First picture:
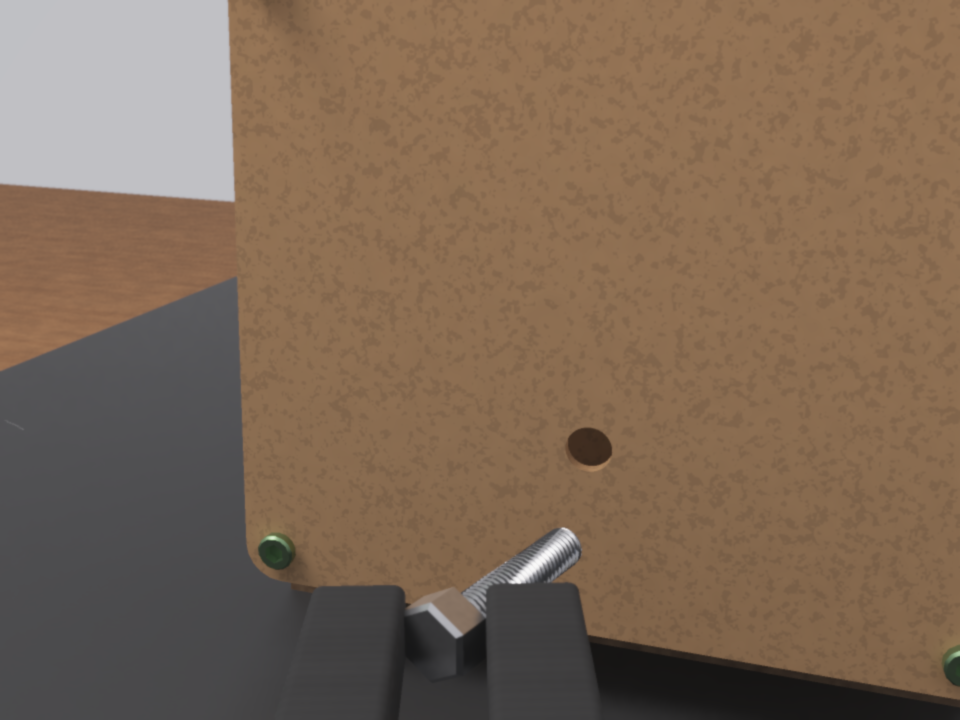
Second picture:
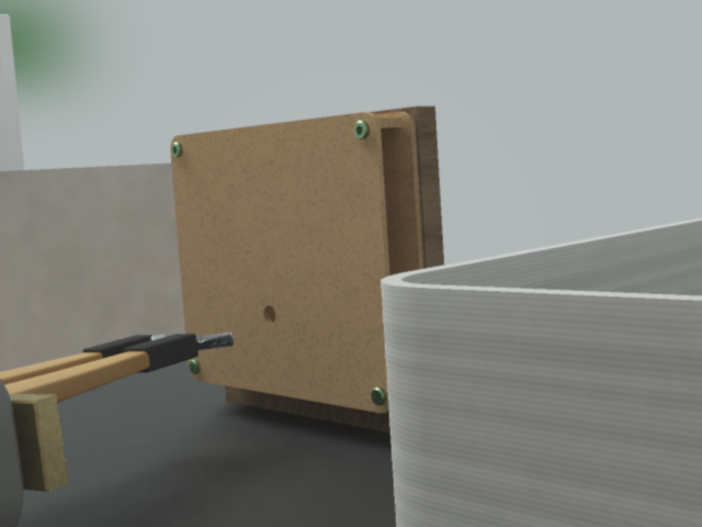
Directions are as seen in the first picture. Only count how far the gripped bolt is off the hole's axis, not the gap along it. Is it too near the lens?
No
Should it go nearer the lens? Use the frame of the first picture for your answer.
Yes
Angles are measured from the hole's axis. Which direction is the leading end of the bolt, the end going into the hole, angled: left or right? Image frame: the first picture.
right
